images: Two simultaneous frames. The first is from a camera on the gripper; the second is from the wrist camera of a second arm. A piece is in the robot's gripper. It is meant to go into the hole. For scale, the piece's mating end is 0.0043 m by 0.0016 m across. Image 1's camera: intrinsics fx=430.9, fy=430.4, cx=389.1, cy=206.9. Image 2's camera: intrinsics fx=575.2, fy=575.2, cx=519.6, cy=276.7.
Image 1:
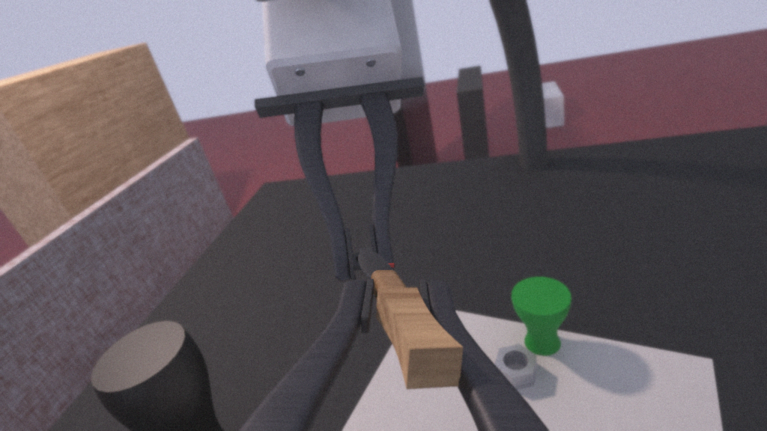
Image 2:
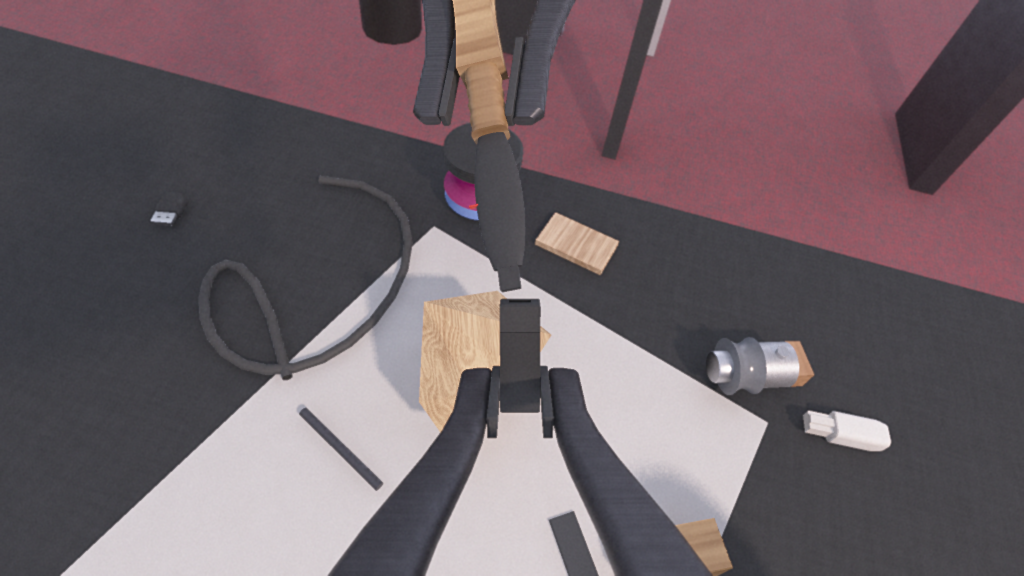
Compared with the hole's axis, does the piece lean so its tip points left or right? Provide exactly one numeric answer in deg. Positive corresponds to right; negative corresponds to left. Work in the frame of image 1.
-5
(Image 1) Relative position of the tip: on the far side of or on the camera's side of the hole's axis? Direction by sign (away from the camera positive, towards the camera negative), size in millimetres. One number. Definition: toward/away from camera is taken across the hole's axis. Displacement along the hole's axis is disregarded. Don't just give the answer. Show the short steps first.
Image 1: tip at (365, 250), hole at (362, 258)
Image 2: tip at (510, 289), hole at (520, 301)
Let g be the gap along the axis, d the offset away from image 1's camera, and s the offset to the right in image 1
s ≈ 2.0 mm
In image 1 it looks 2.8 mm out along the axis: 0.26 g + 0.97 d - 0.02 s = 2.8
In image 2 it looks 2.3 mm out along the axis: 0.96 g - 0.26 d - 0.02 s = 2.3
Solving: g = 3.0 mm, d = 2.1 mm
So: 2.1
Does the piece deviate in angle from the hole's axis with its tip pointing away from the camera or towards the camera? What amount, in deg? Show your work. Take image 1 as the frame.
Tip at (365, 250)
50 mm back along its center line: (393, 297)
If it were straight, that would be at (355, 201)
The difference has a component of 93.8 px towards the camera
At about 3.48 px/mm, that's 93.8 / 3.48 = 27.0 mm
Its tail end leans asin(27.0 / 50) = 33° that way, so its tip points away from the camera
So: 33 deg away
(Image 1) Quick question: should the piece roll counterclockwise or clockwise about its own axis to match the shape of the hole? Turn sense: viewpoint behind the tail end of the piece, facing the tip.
Counterclockwise
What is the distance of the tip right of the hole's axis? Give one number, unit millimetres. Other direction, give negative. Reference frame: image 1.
2.0
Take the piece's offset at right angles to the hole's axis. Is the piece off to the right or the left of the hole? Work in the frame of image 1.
It's off to the right.
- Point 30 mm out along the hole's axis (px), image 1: (356, 235)
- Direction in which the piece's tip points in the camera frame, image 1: [-0.21, -0.16, 0.96]
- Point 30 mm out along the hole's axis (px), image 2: (520, 154)
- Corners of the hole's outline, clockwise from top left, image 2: (509, 300), (531, 300), (531, 302), (508, 302)
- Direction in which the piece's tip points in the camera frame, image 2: [0.13, 0.94, -0.33]
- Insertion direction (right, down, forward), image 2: [0.00, 0.97, 0.22]
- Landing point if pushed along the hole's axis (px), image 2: (510, 304)
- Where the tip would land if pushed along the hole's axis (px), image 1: (366, 252)
